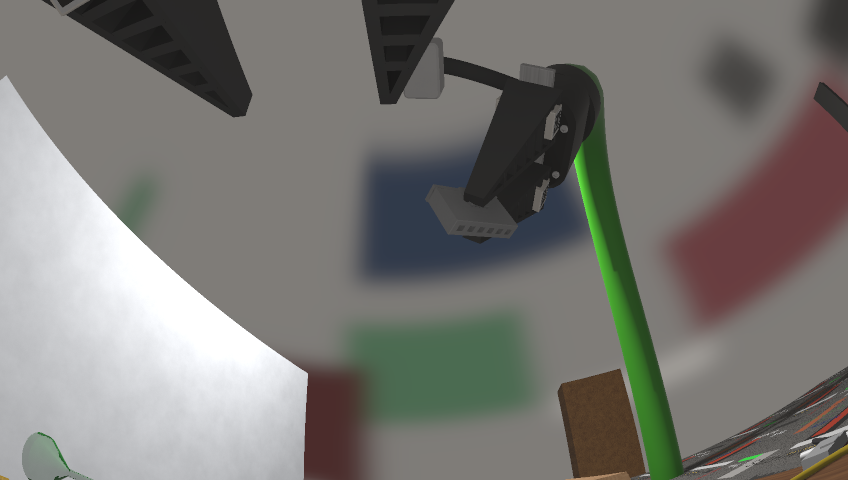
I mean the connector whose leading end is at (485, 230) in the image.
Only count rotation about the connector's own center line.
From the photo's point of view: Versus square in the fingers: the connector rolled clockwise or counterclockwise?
Clockwise
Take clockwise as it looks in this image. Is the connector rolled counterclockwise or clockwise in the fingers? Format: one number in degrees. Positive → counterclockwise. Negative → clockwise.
-28
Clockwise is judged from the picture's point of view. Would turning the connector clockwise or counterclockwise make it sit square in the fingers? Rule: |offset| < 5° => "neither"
Counterclockwise
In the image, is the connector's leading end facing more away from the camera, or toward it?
Toward
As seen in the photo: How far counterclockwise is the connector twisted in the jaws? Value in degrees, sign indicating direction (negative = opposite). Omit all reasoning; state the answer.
-28
